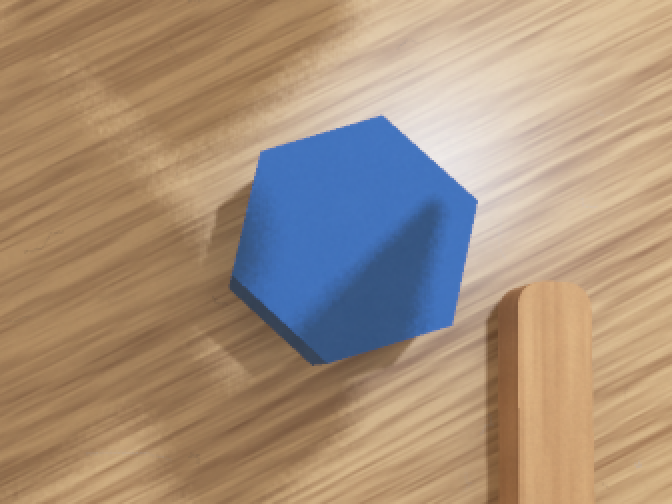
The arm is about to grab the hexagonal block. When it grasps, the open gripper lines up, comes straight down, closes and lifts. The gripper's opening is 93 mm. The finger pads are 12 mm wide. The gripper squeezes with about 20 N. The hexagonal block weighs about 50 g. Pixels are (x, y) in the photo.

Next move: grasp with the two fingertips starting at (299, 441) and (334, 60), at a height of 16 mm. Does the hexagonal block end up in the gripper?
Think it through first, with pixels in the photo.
Way in: clear.
The fingers overlap it by 9 mm from their tips.
Width at the pads: 56 mm
Once gripped, the pads press on it about 10° from head-on.
Weight: about 50 g
Center of mass: (345, 247), 7 mm horizontally from the middle of where it's gripped
The pads can hold that.
Answer: Yes
